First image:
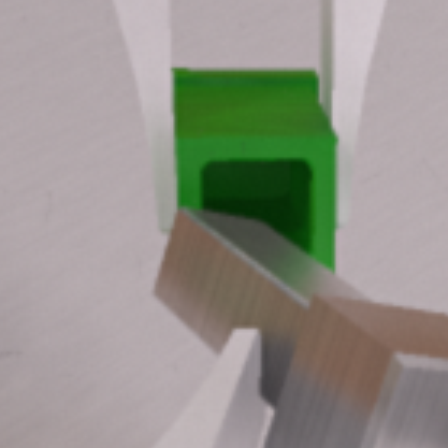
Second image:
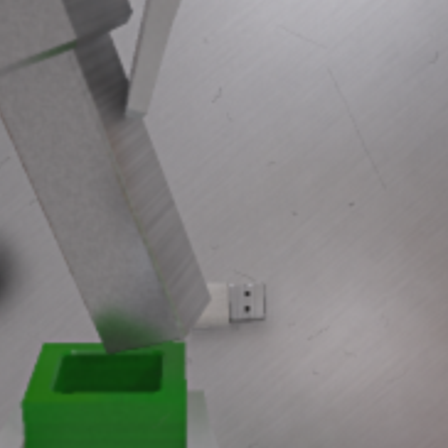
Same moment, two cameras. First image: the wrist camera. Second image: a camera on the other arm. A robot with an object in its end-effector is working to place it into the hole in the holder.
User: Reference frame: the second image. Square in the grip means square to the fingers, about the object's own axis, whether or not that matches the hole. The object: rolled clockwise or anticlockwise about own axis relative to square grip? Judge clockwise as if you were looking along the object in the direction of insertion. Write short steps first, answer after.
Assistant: Across its tip, its midline runs from (121, 335) to (201, 317)
Square in the fingers, that would run from (118, 342) to (202, 310)
So it's rolled about 24° clockwise
=> Clockwise
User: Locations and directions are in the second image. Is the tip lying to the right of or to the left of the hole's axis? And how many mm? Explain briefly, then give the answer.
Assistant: Tip at (160, 326), hole at (109, 370)
Gap along the axis ≈ 5.3 mm
Pushed straight in, it lands at (161, 357)
Its miss has a component of 51.6 px to the right
Scale that way ≈ 6.37 px/mm
Offset = 51.6 / 6.37 = 8.1 mm
=> Right, 8.1 mm
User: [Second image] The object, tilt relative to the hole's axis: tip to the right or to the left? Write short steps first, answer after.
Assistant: Tip at (160, 326)
30 mm back along its center line: (85, 145)
If it were straight, that would be at (157, 131)
The difference has a component of 72.4 px to the left
At about 6.97 px/mm, that's 72.4 / 6.97 = 10.4 mm
Its rear end leans asin(10.4 / 30) = 20° that way, so its tip points to the right
=> Right
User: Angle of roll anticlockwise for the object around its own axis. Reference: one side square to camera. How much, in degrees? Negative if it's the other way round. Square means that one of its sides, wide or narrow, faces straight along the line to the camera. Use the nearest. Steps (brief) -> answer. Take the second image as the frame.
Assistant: Across its tip, its midline runs from (121, 335) to (201, 317)
Square to the camera, that would run from (118, 343) to (202, 309)
So it's rolled about 28° clockwise
=> -28
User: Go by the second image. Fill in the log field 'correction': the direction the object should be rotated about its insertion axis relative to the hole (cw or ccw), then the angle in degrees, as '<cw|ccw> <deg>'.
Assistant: ccw 19
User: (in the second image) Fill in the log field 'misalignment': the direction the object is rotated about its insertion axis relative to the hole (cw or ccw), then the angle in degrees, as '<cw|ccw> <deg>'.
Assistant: cw 19
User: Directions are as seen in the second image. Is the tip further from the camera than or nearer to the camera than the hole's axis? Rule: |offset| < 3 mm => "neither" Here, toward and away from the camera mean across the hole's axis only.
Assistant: Further
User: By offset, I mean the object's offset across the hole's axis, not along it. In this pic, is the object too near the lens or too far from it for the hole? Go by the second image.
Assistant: Too far
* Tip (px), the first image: (208, 258)
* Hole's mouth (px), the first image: (258, 212)
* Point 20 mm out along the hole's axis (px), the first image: (272, 262)
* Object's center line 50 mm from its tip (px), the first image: (383, 400)
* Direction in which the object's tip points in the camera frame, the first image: [-0.60, -0.35, 0.72]
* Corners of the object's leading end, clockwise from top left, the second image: (137, 315), (213, 298), (187, 339), (105, 356)
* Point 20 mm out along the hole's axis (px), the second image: (104, 244)
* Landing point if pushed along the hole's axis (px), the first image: (206, 245)
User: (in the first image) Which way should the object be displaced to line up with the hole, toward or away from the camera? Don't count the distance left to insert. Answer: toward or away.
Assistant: toward
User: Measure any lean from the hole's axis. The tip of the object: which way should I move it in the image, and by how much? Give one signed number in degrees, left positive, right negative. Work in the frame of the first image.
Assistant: -20°
